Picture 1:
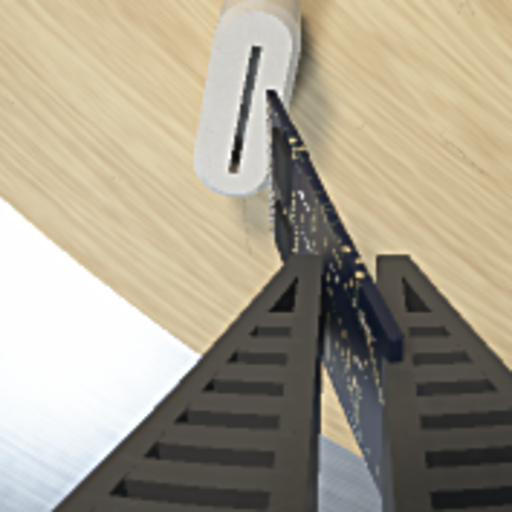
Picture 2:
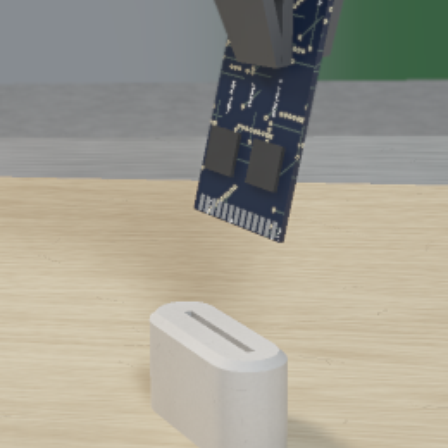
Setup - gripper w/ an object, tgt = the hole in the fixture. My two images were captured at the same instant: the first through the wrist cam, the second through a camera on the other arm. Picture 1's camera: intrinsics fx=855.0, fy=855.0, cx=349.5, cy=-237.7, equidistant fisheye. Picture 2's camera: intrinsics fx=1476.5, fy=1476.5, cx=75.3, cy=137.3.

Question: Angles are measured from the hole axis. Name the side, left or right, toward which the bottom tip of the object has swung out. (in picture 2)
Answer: left
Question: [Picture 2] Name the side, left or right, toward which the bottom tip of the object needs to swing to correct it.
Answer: right
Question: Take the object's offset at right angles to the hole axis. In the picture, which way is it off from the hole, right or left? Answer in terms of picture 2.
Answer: right
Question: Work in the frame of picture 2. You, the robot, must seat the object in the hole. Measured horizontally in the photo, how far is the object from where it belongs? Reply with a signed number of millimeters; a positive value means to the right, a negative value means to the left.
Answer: +4.2 mm
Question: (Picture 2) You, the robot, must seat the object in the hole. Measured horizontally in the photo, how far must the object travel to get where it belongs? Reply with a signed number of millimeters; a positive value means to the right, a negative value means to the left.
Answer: -4.2 mm
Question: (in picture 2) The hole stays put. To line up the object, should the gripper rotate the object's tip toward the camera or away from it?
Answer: Rotate the tip 6° away from the camera.
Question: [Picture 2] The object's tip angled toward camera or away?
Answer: toward
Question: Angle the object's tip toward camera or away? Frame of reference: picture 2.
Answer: away
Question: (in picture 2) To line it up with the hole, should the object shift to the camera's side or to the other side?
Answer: the camera's side
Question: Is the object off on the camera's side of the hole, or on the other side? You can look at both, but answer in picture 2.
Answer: the other side
